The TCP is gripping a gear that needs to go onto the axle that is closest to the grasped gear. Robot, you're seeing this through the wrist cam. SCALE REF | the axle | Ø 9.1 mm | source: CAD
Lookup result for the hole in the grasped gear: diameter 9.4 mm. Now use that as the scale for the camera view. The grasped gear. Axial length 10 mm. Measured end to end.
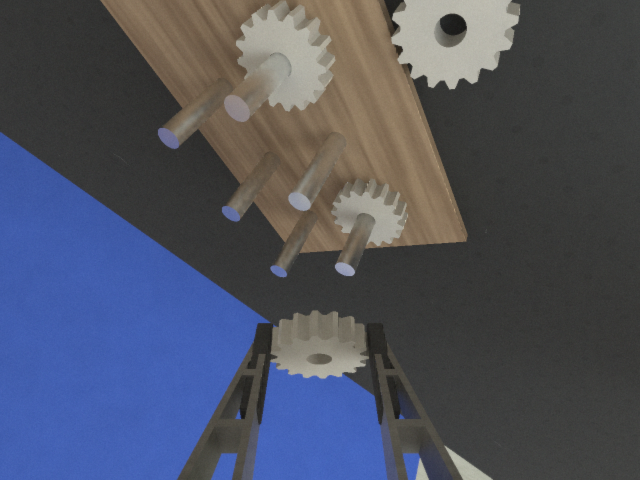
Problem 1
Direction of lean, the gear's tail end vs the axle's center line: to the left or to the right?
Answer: Right
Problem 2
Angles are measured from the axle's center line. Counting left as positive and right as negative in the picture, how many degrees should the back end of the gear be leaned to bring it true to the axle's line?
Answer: 21°
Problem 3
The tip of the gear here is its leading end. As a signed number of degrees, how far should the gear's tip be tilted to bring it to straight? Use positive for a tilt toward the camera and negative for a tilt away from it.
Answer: +7°
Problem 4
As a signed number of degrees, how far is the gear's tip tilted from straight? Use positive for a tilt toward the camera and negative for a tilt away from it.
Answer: -7°
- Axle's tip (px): (344, 269)
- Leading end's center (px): (319, 335)
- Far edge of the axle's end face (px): (342, 274)
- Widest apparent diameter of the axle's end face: 21 px
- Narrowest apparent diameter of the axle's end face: 12 px
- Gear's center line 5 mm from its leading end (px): (319, 347)
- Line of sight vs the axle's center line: 57 degrees
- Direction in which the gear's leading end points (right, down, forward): [0.00, -0.74, 0.67]
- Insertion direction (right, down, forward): [0.37, -0.72, 0.59]
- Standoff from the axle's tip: 32 mm
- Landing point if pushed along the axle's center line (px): (347, 270)
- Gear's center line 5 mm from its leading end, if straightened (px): (314, 346)
